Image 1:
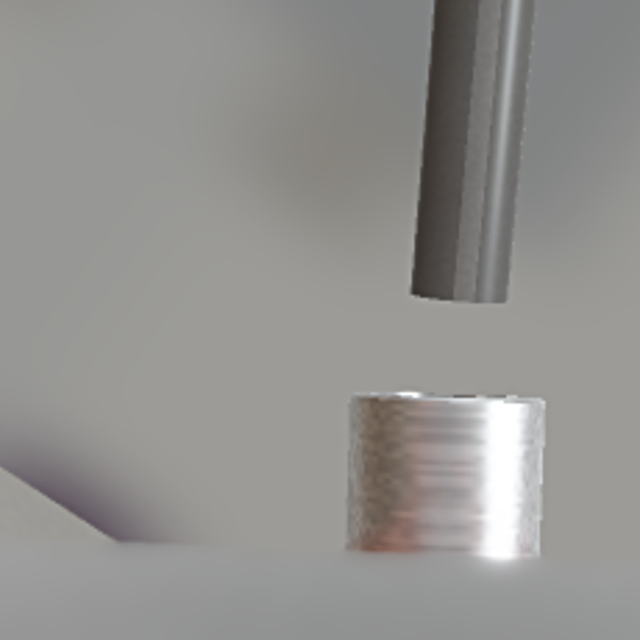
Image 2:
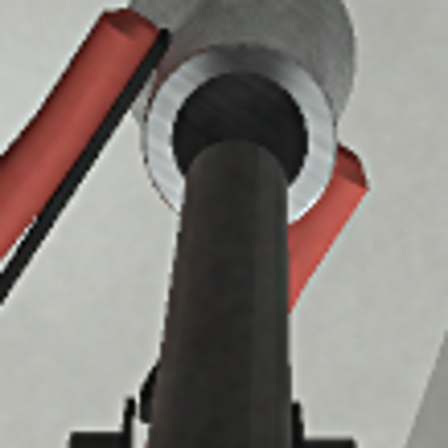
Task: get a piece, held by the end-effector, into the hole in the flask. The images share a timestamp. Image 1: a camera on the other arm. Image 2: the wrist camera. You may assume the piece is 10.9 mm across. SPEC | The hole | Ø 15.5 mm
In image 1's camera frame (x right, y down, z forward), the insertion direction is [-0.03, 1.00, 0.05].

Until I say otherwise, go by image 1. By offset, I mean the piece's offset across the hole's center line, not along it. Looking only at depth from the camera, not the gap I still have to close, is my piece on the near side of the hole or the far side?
It's on the near side.

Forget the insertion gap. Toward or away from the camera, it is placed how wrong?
Too much toward the camera

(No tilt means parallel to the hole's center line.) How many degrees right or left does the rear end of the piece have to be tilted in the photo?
3° left.

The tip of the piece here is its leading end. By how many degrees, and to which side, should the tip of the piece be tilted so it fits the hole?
3° to the right

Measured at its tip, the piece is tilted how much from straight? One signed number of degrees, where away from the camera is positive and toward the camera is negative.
+8°
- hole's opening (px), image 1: (447, 395)
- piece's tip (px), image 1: (458, 297)
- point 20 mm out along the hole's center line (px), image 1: (453, 220)
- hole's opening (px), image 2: (239, 139)
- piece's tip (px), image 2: (236, 188)
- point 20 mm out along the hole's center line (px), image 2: (241, 188)
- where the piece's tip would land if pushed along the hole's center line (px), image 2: (235, 161)
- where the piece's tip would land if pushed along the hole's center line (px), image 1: (455, 396)
